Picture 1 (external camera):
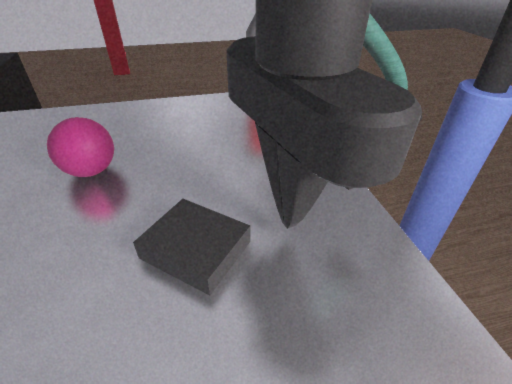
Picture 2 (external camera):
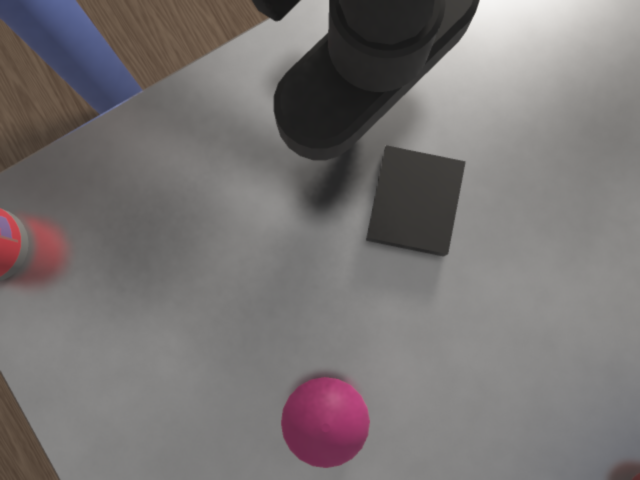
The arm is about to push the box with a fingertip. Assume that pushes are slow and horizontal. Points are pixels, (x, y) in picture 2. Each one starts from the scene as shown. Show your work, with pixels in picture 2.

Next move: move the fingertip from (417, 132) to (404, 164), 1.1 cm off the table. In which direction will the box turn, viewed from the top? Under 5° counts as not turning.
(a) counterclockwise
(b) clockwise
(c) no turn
Center of mass: (415, 201)
Looking along the push, its line passes 1.8 cm right of the center of mass.
Pushing on the right turns it counterclockwise.
Answer: a

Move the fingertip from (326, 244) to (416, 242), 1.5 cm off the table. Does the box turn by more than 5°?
Center of mass: (415, 201)
Looking along the push, its line passes 3.3 cm right of the center of mass.
Pushing on the right turns it counterclockwise.
Answer: Yes
